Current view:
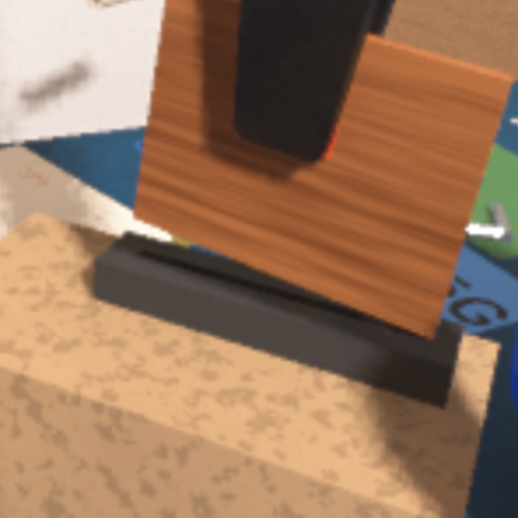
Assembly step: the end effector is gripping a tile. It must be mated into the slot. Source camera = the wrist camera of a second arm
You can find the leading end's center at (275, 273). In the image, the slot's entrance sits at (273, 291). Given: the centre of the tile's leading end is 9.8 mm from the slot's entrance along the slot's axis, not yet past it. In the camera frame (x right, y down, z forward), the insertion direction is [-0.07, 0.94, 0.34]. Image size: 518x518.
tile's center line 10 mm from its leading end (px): (287, 218)
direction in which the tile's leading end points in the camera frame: [-0.13, 0.91, 0.40]
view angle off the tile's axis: 58°
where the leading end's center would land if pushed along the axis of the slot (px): (268, 326)
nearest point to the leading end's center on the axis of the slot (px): (280, 240)
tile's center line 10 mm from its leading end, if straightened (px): (282, 215)
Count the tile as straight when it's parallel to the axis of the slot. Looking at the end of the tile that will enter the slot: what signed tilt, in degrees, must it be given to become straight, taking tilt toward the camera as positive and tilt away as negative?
3°
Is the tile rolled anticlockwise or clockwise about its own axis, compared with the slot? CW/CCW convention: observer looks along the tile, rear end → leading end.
clockwise
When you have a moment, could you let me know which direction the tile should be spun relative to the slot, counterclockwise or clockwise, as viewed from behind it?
Counterclockwise
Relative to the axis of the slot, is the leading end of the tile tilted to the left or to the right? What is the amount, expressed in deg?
4° left
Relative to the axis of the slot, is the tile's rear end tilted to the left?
no
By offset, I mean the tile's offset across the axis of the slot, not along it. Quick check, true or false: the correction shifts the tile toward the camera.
False
